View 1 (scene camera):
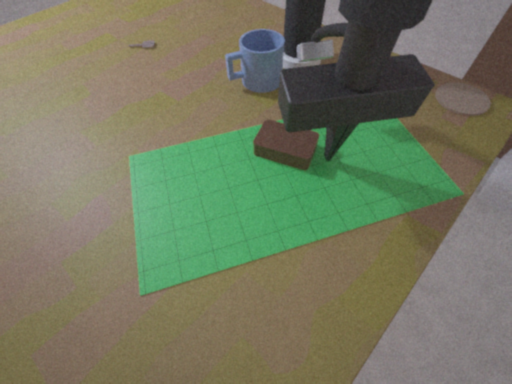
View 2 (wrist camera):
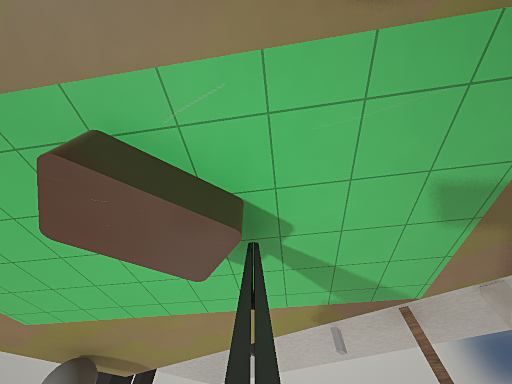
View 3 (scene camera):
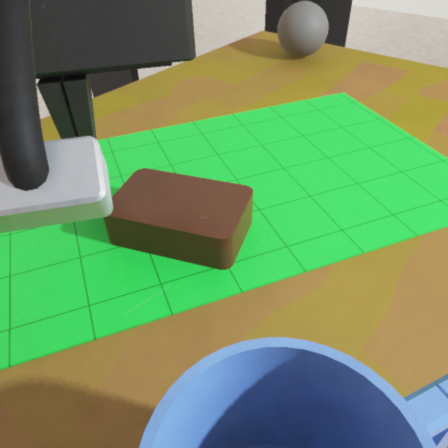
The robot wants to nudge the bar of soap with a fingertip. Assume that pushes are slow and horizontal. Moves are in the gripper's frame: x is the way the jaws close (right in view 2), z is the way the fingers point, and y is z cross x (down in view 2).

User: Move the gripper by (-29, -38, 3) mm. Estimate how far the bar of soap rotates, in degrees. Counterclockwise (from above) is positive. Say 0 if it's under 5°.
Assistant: 21

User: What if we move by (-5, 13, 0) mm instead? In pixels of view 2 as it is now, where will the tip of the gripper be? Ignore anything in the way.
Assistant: (246, 255)

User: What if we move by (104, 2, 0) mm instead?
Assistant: (399, 247)

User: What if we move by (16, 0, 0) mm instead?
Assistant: (276, 246)

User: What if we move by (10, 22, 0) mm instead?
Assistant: (266, 261)
